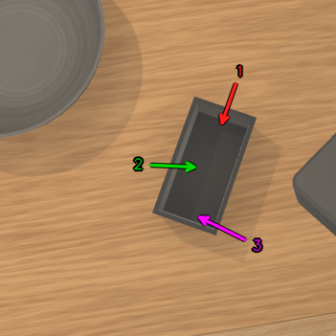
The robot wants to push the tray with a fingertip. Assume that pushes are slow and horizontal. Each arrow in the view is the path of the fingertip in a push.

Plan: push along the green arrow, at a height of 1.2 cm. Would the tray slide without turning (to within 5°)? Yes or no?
Yes
